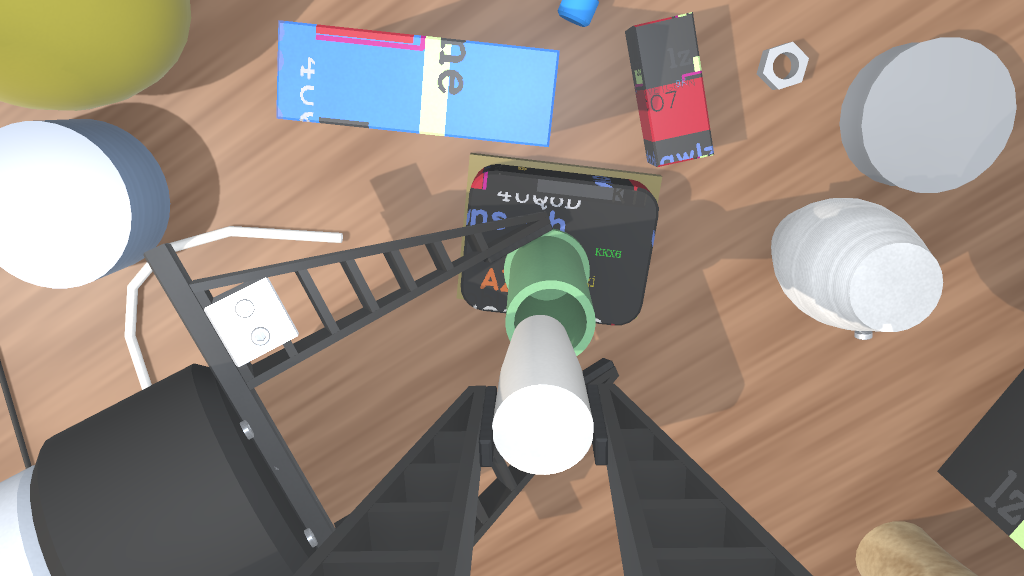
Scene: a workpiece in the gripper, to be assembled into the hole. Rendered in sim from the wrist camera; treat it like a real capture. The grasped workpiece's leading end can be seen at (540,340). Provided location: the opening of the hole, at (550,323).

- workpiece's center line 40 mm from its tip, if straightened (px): (542,420)
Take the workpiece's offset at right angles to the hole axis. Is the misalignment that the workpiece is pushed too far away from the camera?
Yes
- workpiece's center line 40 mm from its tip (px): (542,420)
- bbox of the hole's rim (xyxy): [514, 288, 586, 356]
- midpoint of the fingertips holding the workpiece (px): (541,396)
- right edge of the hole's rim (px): (586,321)
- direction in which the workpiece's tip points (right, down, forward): [0.02, -0.31, 0.95]
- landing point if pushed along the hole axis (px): (539,328)
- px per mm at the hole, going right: 3.8
